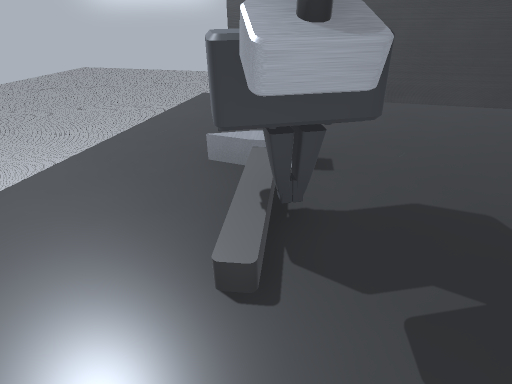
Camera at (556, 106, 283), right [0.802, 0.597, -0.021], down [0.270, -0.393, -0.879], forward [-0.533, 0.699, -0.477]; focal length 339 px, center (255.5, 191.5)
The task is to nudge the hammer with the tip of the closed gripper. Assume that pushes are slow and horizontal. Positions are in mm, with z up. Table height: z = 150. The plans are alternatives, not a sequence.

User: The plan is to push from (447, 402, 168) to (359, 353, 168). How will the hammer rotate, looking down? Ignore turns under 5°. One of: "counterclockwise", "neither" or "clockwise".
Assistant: counterclockwise

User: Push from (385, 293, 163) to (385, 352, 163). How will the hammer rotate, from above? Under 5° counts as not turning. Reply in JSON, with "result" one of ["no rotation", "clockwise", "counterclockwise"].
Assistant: {"result": "counterclockwise"}

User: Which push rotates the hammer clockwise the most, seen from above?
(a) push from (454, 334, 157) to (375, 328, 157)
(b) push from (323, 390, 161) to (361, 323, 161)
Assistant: (a)
